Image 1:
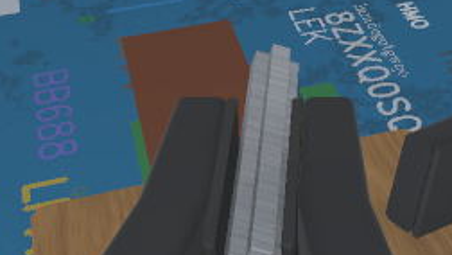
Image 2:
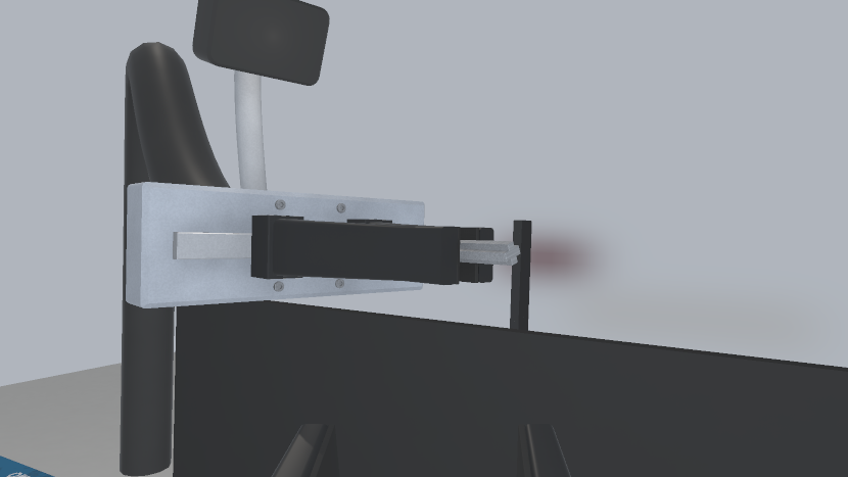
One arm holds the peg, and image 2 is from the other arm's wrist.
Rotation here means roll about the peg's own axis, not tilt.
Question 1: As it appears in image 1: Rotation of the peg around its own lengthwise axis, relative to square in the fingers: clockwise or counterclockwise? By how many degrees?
20.0 degrees clockwise
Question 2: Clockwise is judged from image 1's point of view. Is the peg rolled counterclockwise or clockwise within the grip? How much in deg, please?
20.0 degrees clockwise
